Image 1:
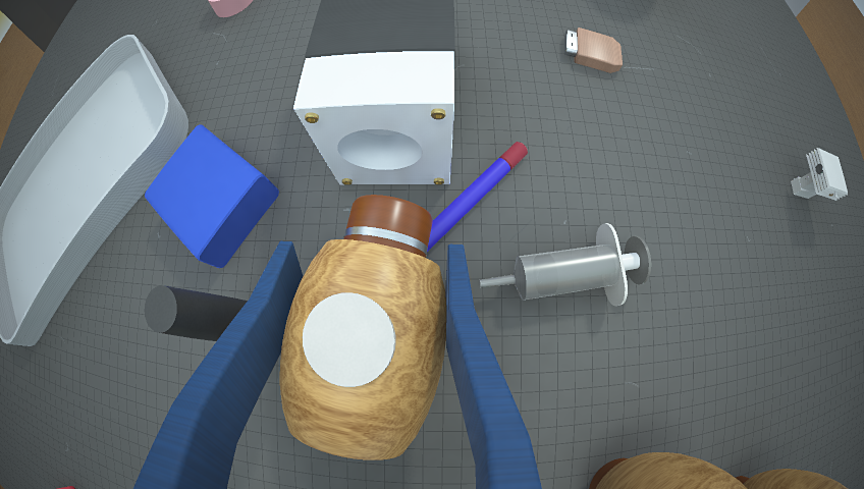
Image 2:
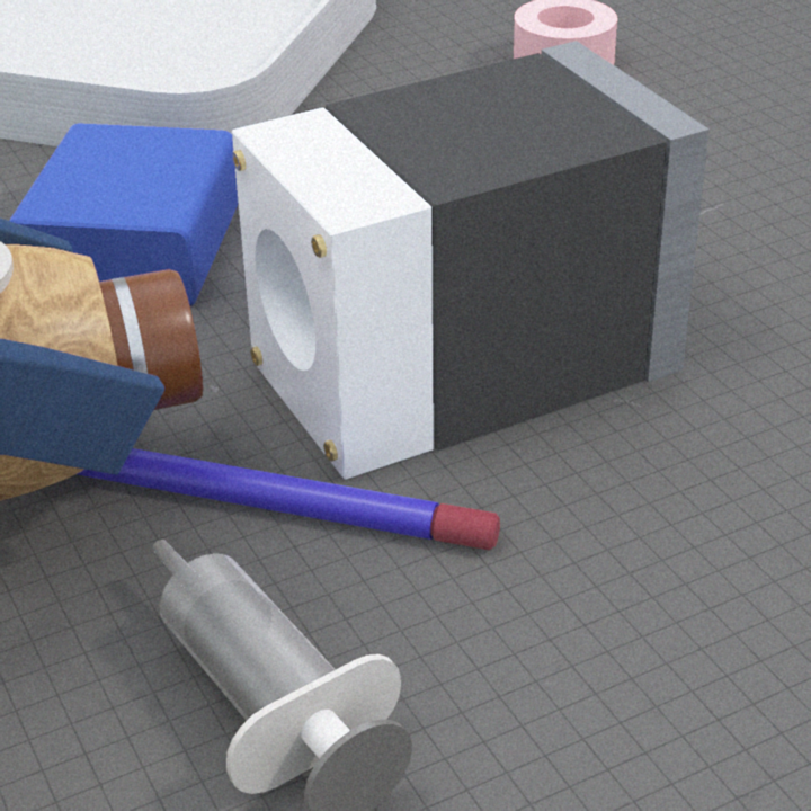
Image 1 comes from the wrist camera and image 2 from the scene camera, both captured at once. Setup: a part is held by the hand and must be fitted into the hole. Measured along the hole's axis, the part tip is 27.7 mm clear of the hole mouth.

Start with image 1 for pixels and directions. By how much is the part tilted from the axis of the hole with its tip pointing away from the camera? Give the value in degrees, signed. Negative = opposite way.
-2

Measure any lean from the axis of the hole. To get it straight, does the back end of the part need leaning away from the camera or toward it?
Toward the camera

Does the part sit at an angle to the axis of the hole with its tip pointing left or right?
right

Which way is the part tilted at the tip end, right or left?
Right

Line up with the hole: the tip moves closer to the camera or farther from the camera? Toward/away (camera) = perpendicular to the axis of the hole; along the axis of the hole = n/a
farther

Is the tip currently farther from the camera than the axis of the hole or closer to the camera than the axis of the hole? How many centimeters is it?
0.47 cm closer
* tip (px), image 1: (393, 210)
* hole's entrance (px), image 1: (379, 151)
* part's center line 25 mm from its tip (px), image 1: (379, 273)
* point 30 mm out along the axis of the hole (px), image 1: (374, 218)
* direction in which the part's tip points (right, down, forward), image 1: [0.18, -0.95, 0.24]
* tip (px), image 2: (188, 334)
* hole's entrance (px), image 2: (284, 300)
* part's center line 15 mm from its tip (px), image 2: (124, 346)
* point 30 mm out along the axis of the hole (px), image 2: (169, 333)
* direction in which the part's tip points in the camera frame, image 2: [0.95, -0.20, 0.24]
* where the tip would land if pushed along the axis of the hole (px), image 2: (296, 303)
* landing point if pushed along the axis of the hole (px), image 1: (396, 147)
